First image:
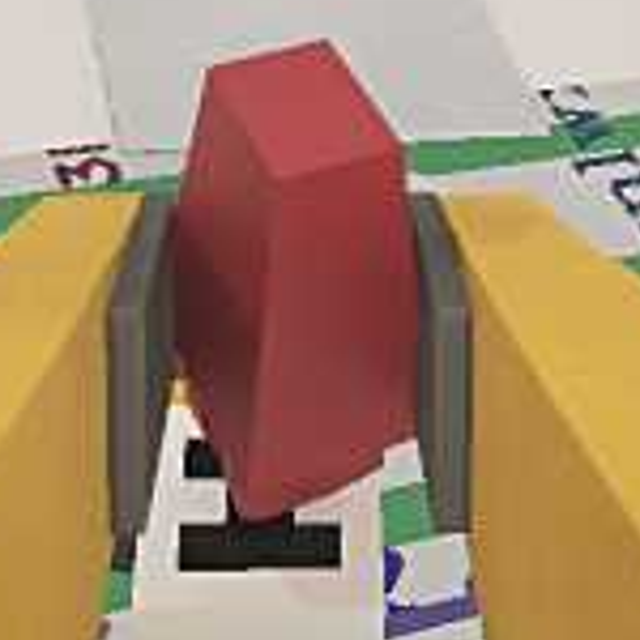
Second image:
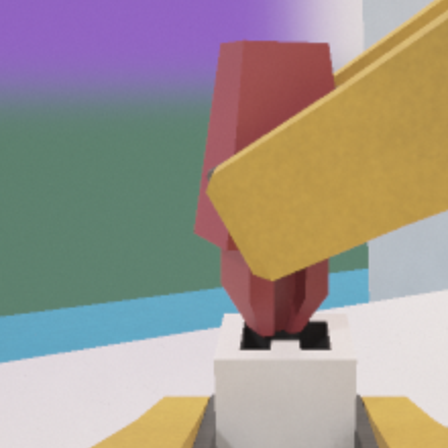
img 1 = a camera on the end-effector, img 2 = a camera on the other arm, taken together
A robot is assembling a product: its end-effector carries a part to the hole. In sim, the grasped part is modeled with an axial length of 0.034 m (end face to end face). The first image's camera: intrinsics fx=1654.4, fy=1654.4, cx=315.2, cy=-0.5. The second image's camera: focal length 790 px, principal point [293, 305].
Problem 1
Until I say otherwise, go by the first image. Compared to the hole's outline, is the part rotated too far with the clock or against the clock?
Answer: against

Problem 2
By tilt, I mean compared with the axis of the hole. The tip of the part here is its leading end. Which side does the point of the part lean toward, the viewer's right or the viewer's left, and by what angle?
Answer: The viewer's left, 2°

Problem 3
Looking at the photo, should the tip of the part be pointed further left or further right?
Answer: It should be pointed further right.

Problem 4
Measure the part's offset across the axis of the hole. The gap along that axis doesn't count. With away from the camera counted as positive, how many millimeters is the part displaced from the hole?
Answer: 1.5 mm

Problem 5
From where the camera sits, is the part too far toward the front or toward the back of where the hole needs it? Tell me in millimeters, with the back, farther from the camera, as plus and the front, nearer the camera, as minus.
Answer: +1.5 mm

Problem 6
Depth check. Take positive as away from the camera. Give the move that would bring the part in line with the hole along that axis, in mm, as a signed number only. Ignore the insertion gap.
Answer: -1.5

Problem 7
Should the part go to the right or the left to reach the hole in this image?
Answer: The left

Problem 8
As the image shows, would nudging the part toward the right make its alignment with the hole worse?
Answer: Yes

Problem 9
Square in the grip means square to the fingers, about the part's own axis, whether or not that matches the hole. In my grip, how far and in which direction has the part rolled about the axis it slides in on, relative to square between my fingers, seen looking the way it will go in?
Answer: 24° counterclockwise
